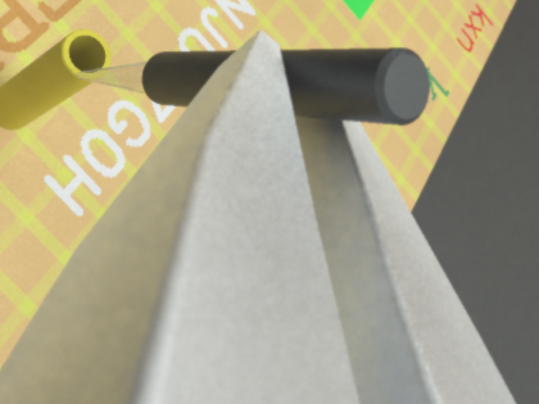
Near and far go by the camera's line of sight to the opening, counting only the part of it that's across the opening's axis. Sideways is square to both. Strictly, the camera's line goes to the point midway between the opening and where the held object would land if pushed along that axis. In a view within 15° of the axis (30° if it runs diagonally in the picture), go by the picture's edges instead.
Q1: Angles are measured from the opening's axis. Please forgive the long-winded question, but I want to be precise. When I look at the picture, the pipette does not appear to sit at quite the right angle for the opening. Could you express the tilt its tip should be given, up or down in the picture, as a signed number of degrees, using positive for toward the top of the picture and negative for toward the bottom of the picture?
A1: -14°

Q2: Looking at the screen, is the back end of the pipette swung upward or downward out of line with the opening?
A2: downward

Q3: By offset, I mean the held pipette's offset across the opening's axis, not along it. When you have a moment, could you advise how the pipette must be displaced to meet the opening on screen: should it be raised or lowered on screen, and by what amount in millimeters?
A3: Raised, 3 mm

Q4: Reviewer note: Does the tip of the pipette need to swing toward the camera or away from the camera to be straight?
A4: The tip needs to swing 12° toward the camera.

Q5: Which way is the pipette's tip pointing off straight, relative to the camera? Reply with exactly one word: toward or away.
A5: away

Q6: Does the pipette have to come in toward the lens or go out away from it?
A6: out

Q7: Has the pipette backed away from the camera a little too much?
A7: No

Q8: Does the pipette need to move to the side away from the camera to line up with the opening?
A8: Yes
